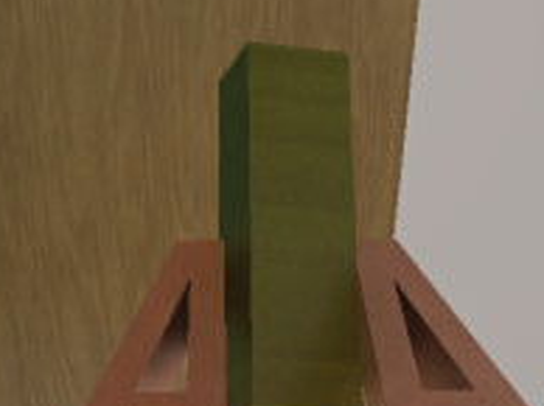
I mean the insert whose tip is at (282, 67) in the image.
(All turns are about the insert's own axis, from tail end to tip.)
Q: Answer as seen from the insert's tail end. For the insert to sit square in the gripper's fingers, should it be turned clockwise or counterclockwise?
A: Counterclockwise
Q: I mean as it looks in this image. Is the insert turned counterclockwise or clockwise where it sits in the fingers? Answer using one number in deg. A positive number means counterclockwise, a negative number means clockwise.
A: -15.8
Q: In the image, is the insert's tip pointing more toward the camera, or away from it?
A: Away
